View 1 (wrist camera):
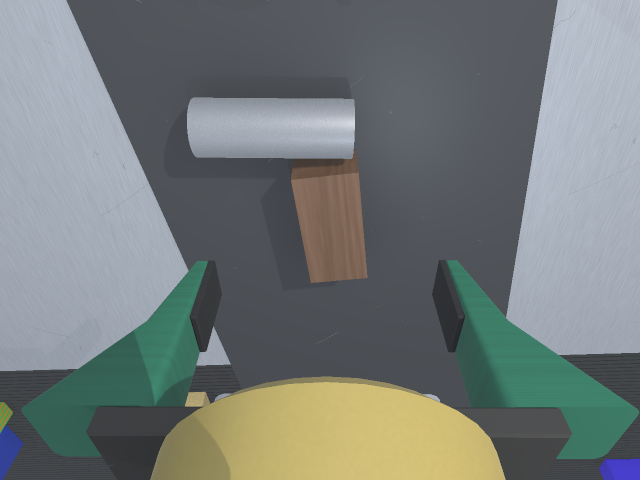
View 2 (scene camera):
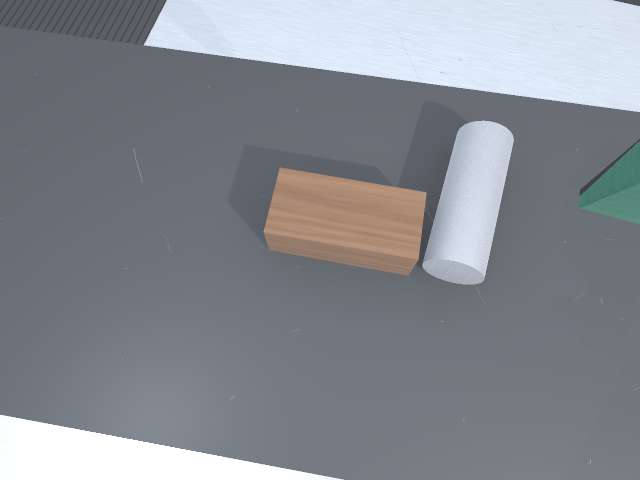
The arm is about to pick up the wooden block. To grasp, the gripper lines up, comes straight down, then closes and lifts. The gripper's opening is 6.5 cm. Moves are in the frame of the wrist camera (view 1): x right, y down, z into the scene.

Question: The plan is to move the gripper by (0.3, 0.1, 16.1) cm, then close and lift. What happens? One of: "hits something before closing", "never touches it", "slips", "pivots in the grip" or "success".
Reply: success

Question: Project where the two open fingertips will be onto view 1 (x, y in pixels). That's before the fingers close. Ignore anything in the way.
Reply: (279, 258) and (375, 258)

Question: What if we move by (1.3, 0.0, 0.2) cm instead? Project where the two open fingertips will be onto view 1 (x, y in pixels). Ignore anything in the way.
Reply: (262, 275) and (474, 275)

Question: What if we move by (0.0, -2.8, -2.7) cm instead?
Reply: (191, 169) and (466, 167)

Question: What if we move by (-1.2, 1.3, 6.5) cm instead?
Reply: (226, 293) and (370, 293)

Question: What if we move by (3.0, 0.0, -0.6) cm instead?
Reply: (318, 279) and (545, 278)

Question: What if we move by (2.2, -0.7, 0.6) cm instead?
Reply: (292, 252) and (499, 251)

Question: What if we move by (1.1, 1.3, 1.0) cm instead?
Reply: (260, 315) and (461, 315)

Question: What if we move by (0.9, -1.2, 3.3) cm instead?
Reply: (262, 237) and (434, 236)

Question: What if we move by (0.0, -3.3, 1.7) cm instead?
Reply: (231, 175) and (422, 174)
